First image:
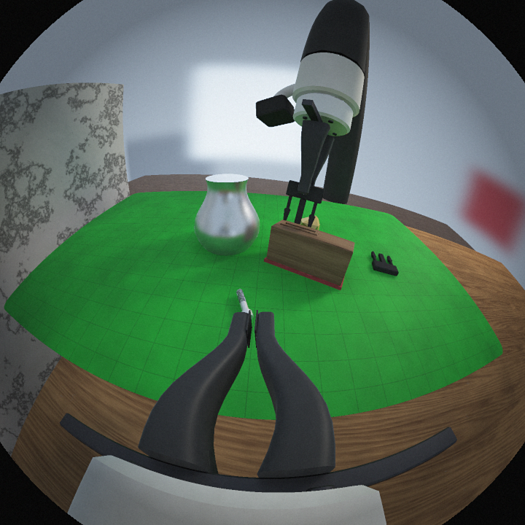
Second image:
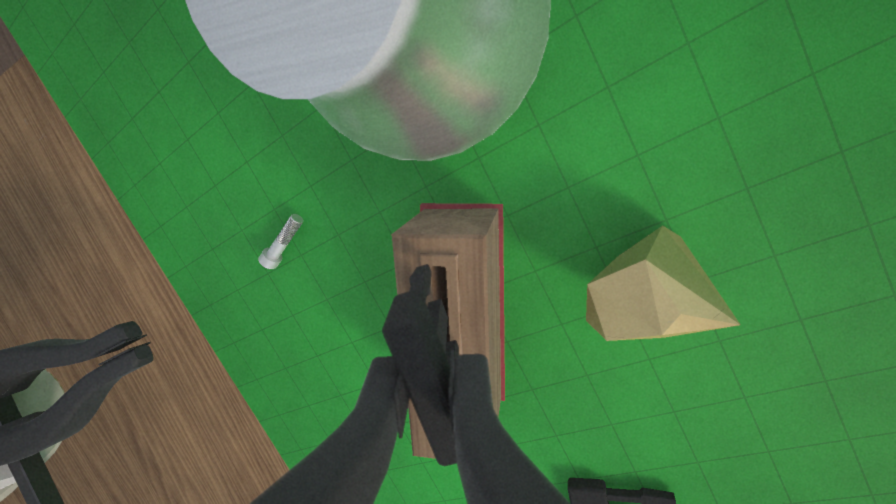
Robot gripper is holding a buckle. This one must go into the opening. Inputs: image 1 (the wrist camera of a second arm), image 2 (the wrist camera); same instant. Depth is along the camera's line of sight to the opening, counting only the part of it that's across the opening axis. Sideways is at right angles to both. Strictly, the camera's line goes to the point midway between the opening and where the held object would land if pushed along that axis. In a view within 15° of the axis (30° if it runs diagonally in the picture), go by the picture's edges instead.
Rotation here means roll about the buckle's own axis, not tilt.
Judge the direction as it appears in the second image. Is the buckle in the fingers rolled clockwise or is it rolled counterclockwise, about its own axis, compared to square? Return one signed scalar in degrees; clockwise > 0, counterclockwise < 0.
-15
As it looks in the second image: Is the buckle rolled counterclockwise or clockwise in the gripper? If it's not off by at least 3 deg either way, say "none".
Counterclockwise
